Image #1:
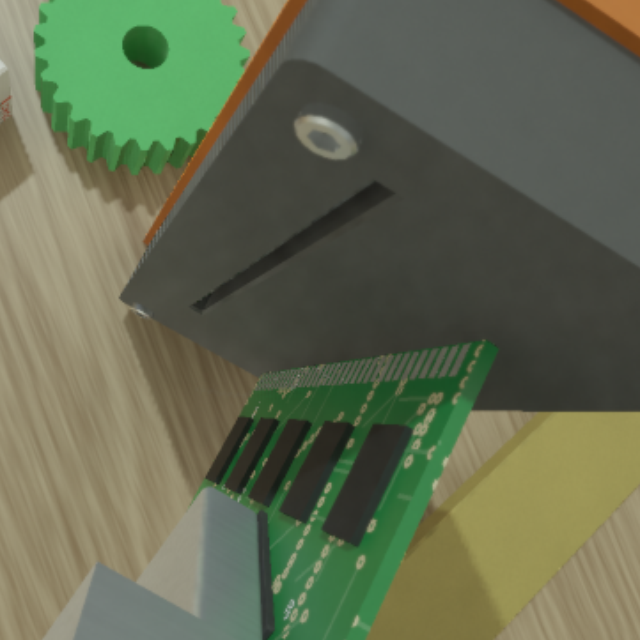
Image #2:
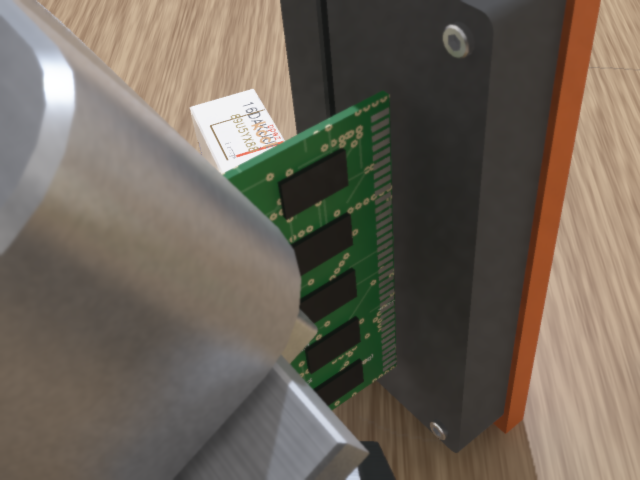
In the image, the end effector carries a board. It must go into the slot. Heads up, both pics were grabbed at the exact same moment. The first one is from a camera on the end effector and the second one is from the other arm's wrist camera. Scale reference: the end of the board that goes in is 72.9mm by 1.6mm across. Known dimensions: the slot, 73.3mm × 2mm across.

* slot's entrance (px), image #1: [255, 273]
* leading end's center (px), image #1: [341, 364]
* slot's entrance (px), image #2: [335, 161]
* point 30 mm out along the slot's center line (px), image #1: [141, 492]
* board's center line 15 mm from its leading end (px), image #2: [328, 289]
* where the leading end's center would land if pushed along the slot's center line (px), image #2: [400, 245]
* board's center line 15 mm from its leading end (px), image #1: [292, 458]
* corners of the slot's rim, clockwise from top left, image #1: [192, 307], [368, 188], [389, 201], [202, 312]
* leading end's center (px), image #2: [391, 250]
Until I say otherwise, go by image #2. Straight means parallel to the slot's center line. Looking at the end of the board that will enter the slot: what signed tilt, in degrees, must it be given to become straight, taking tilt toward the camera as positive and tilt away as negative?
-2°
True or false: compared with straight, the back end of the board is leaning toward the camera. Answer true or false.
false
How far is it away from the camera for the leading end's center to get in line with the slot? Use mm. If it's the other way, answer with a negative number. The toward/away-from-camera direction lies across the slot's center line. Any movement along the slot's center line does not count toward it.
+4.6
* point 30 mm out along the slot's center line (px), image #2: [207, 235]
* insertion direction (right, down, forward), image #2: [0.78, -0.49, 0.40]
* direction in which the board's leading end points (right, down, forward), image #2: [0.80, -0.47, 0.37]
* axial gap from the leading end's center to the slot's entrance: 2.2 mm
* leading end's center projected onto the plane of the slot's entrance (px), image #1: [347, 350]
